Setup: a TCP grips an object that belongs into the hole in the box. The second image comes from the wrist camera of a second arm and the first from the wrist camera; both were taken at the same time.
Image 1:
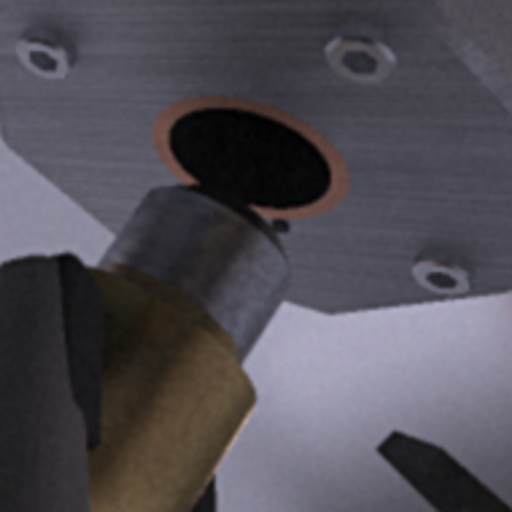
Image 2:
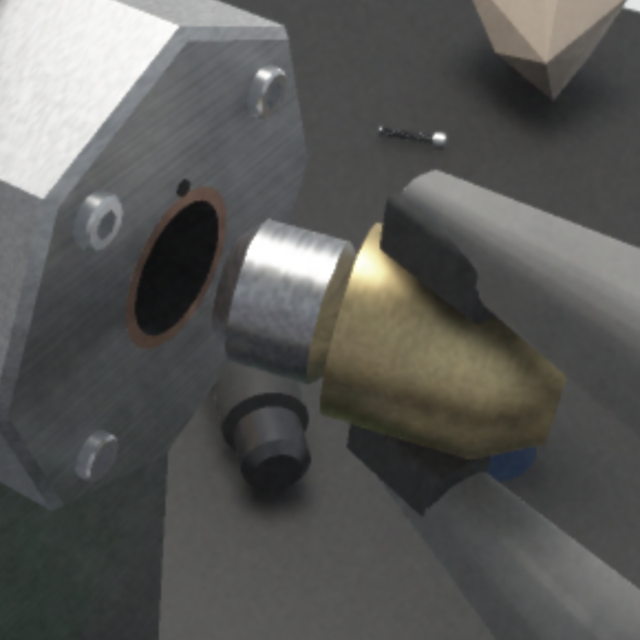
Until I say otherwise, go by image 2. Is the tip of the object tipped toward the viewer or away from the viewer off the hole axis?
Toward
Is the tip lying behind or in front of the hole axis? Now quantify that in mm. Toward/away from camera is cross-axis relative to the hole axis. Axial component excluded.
0.5 mm in front
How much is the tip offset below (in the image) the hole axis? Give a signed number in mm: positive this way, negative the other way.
-0.8
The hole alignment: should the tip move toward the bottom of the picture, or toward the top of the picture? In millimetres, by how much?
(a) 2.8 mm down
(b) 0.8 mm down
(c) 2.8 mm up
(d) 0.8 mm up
b
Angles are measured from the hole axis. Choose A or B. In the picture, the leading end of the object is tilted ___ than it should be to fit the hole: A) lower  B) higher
A
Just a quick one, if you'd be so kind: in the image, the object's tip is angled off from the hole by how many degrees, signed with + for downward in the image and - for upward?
+9°
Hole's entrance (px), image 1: (248, 160)
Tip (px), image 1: (230, 222)
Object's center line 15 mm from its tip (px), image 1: (146, 347)
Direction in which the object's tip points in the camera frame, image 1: [0.57, -0.74, 0.36]
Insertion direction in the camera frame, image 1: [0.37, -0.78, 0.50]
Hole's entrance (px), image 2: (177, 268)
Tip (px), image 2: (229, 284)
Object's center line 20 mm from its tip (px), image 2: (403, 335)
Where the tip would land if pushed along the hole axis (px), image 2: (178, 261)
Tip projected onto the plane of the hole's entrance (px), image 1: (250, 165)
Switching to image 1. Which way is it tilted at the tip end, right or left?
right
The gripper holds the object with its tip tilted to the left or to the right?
The tip is tilted to the right.
